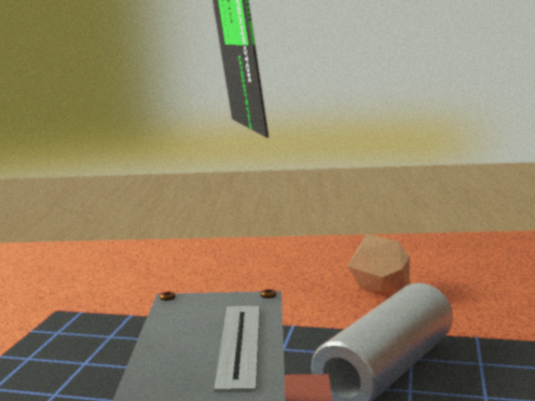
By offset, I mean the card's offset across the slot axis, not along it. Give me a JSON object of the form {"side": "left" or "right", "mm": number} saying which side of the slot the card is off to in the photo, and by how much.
{"side": "right", "mm": 6.4}
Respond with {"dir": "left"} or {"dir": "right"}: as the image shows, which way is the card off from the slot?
{"dir": "right"}
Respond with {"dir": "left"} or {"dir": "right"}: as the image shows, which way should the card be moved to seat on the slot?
{"dir": "left"}
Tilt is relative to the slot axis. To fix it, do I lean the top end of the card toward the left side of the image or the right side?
Right side
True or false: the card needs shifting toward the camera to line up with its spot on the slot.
True
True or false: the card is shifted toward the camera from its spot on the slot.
False
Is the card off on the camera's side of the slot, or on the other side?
the other side
